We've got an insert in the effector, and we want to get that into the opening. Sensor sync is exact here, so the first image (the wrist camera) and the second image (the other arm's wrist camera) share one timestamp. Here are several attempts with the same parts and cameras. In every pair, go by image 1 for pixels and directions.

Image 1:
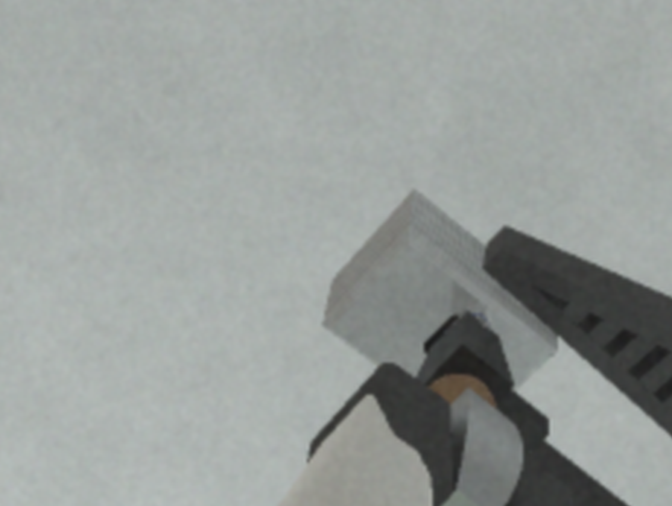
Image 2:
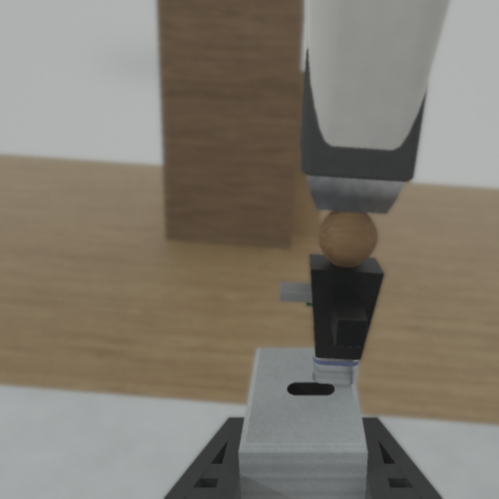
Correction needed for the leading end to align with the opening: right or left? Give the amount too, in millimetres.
2.7 mm left
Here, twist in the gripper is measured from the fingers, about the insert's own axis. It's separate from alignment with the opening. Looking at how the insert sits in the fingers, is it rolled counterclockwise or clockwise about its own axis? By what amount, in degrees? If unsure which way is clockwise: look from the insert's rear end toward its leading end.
0 degrees
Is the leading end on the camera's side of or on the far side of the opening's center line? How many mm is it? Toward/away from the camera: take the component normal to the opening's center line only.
3.5 mm to the camera's side
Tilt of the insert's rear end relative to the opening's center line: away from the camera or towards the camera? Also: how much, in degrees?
6 degrees towards
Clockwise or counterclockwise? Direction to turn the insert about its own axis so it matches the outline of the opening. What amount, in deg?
1 degree clockwise
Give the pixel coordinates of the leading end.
(466, 325)
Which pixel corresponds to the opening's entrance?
(447, 336)

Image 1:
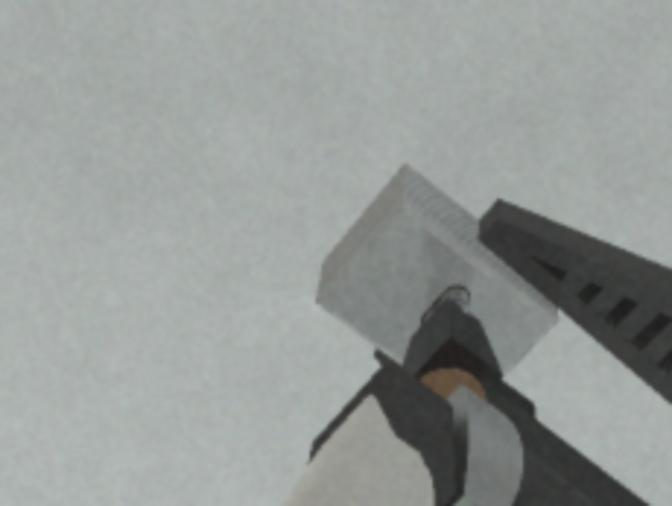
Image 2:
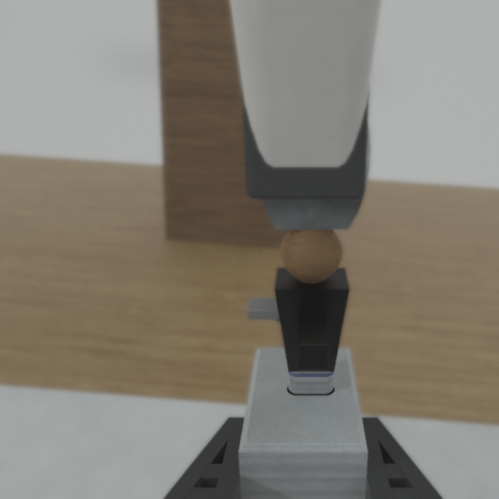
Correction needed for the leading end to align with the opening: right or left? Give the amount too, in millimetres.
0.0 mm
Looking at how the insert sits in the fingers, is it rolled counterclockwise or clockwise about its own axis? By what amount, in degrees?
0 degrees
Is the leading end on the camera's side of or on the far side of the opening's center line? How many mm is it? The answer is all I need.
0.0 mm
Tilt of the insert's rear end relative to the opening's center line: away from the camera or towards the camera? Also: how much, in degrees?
0 degrees
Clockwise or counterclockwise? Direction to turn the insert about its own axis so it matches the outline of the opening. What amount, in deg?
0 degrees
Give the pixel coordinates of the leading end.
(445, 310)
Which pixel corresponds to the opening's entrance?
(445, 309)

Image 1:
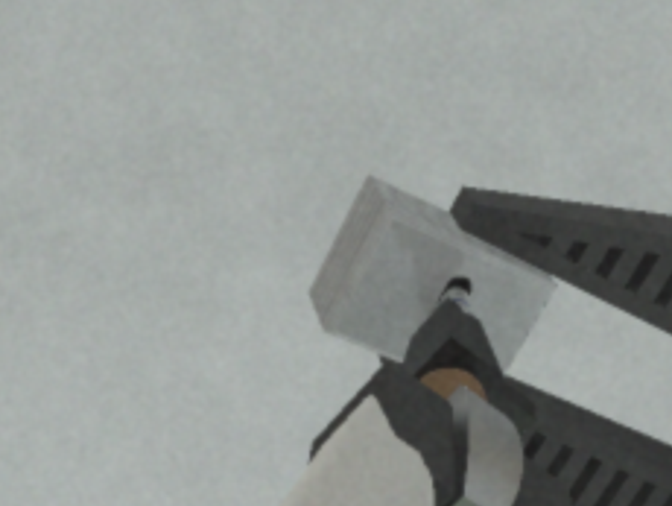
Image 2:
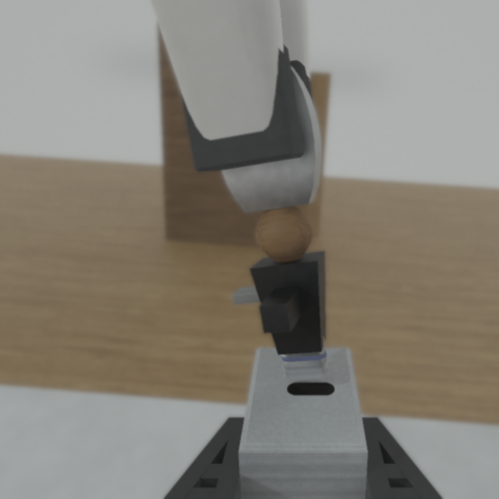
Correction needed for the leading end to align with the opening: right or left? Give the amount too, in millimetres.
1.3 mm right
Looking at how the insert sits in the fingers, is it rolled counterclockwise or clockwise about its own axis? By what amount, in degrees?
0 degrees
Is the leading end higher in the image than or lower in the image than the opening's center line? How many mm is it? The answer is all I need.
0.0 mm
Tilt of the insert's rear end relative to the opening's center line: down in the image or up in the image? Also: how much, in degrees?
2 degrees down
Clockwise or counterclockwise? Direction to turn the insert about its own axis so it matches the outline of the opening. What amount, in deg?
10 degrees counterclockwise
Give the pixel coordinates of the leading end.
(445, 310)
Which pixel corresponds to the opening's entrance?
(450, 303)
